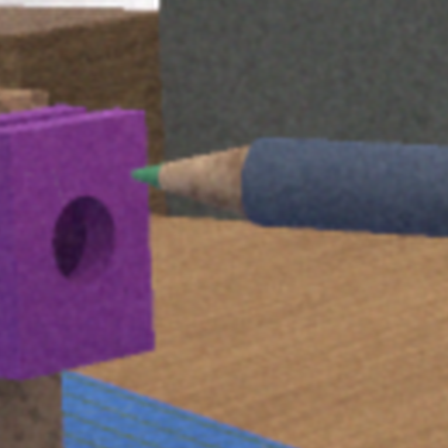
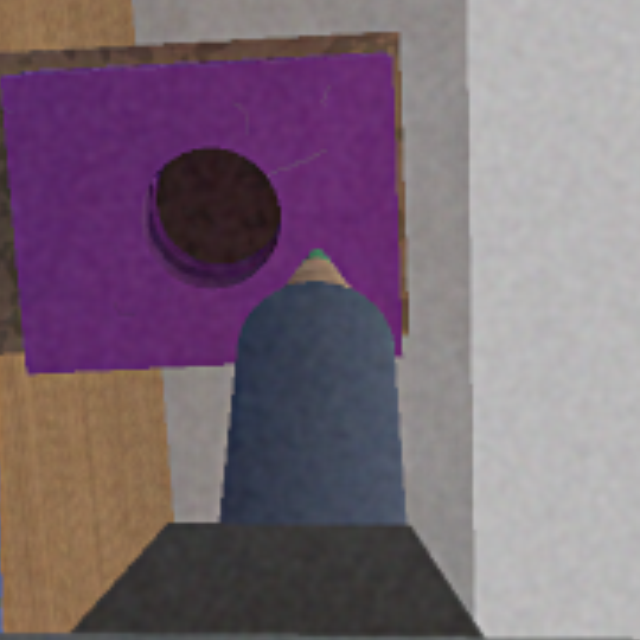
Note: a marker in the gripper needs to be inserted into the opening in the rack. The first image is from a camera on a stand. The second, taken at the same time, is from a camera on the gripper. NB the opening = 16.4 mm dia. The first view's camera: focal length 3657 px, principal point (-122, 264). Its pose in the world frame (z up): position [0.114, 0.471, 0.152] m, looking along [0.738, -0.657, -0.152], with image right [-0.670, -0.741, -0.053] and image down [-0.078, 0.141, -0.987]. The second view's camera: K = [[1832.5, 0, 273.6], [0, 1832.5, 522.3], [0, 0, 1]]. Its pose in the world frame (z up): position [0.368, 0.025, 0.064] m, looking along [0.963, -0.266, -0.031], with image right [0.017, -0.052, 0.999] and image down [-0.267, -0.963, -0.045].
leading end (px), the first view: (133, 174)
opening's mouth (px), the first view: (84, 240)
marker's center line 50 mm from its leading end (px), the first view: (386, 188)
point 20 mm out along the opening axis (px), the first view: (163, 248)
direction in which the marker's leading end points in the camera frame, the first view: [-0.84, -0.06, 0.54]
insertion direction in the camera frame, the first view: [-0.67, -0.08, 0.74]
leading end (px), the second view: (317, 255)
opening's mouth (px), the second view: (211, 219)
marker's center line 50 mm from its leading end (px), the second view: (313, 473)
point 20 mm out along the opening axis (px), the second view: (201, 239)
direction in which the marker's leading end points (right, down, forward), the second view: [0.03, -0.51, 0.86]
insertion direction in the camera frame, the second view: [0.02, -0.27, 0.96]
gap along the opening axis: 9.8 mm
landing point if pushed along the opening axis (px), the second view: (316, 245)
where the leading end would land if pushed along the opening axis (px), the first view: (95, 171)

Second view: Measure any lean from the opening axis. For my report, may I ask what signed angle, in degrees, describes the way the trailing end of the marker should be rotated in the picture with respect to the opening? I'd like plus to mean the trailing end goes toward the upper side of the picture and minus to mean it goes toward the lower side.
+15°

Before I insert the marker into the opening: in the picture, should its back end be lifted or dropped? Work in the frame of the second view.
Lifted

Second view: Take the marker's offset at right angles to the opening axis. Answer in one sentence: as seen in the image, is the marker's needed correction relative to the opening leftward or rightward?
Its needed correction is leftward.

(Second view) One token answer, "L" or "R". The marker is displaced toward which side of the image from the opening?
R

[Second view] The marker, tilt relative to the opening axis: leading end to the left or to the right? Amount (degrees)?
right, 1 degree

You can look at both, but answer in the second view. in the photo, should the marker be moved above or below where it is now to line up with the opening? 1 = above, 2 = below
1

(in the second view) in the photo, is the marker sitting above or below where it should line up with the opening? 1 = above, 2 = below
2

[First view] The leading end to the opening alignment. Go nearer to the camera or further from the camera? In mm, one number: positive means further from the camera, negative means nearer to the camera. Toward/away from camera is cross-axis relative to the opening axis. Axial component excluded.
-1.2

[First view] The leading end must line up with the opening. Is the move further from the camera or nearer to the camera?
nearer

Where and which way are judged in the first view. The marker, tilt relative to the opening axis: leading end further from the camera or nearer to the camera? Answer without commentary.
nearer

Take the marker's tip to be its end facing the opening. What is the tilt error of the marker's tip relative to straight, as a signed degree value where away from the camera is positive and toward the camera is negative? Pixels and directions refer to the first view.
-15°
